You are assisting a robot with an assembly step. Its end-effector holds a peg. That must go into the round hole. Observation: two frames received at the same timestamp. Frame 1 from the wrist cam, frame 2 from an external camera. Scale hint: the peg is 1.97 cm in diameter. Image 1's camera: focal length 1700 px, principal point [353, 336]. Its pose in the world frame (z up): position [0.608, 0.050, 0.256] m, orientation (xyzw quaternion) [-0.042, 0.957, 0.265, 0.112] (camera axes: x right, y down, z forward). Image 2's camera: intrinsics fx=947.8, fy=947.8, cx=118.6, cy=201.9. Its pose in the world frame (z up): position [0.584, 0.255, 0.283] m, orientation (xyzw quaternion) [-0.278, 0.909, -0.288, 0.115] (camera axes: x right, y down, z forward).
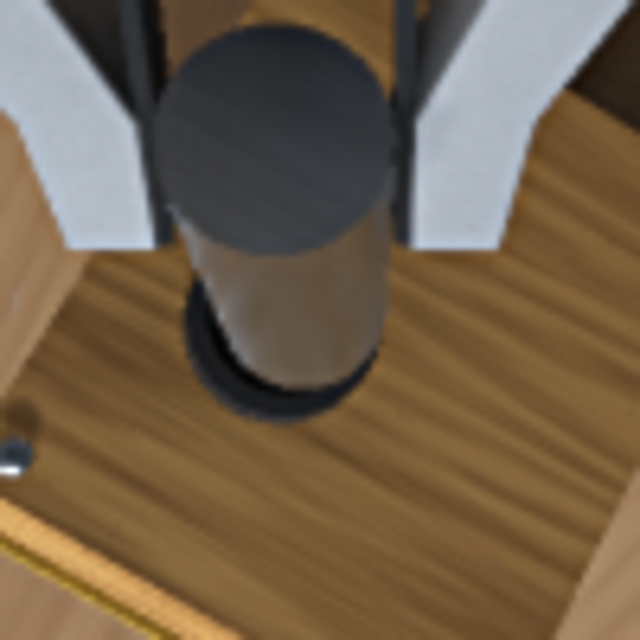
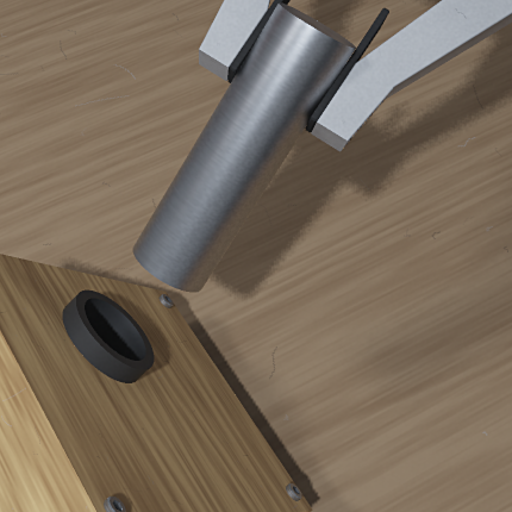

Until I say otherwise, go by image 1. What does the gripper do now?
Tilt the peg's back end 12° right and 3° up in the image, pivoting on its tip. Move the peg 1.7 mm right and 4.5 mm up in the image. Then push it straight in.
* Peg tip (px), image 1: [303, 307]
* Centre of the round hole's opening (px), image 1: [285, 319]
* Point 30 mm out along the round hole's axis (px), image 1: [328, 256]
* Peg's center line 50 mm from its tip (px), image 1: [284, 195]
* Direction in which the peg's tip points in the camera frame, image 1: [0.01, 0.19, 0.98]
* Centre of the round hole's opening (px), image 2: [115, 328]
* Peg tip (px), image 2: [167, 267]
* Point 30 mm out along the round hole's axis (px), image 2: [194, 250]
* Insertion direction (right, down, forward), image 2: [-0.65, 0.69, 0.32]
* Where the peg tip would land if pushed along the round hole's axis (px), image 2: [105, 329]
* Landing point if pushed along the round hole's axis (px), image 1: [272, 351]
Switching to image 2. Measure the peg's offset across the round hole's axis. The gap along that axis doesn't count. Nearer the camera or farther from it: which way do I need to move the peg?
Farther from it.
